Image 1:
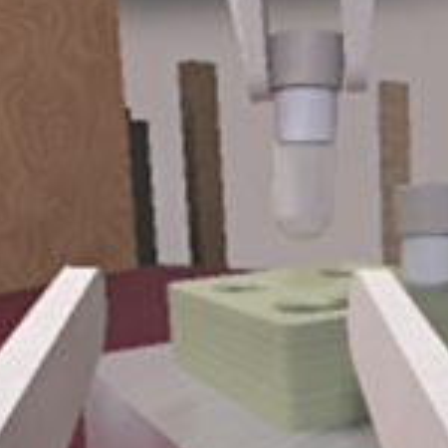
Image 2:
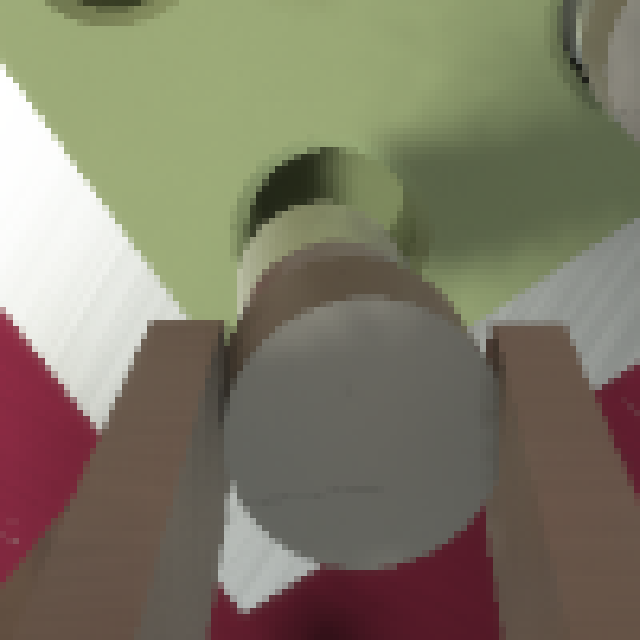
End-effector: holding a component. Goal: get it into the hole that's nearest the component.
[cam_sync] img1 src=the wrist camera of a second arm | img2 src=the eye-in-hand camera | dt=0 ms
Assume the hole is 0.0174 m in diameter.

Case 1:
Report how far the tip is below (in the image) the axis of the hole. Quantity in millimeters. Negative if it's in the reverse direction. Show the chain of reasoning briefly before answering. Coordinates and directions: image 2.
Tip at (316, 269), hole at (331, 234)
Gap along the axis ≈ 16.4 mm
Pushed straight in, it lands at (315, 226)
Its miss has a component of 7.5 px up in the image
Scale that way ≈ 9.45 px/mm
Offset = 7.5 / 9.45 = 0.8 mm
Answer: -0.8
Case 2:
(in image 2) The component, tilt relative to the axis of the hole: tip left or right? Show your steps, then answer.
Tip at (316, 269)
30 mm back along its center line: (341, 354)
If it were straight, that would be at (317, 376)
The difference has a component of 24.0 px right
At about 13.26 px/mm, that's 24.0 / 13.26 = 1.8 mm
Its back end leans asin(1.8 / 30) = 3° that way, so its tip points left
Answer: Left
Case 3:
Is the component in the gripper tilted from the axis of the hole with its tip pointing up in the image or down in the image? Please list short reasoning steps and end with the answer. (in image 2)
Tip at (316, 269)
30 mm back along its center line: (341, 354)
If it were straight, that would be at (317, 376)
The difference has a component of 21.1 px up in the image
At about 12.54 px/mm, that's 21.1 / 12.54 = 1.7 mm
Its back end leans asin(1.7 / 30) = 3° that way, so its tip points down in the image
Answer: Down
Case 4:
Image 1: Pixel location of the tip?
(303, 240)
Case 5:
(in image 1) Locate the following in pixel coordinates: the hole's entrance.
(312, 304)
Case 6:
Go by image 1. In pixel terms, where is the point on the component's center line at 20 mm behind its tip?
(304, 160)
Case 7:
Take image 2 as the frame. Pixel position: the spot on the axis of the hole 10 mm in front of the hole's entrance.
(332, 259)
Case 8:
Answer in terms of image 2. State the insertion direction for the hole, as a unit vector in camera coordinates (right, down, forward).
[-0.04, -0.30, 0.95]
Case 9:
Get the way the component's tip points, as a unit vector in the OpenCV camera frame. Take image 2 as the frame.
[-0.10, -0.24, 0.96]
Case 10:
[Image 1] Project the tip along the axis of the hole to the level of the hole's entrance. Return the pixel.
(305, 304)
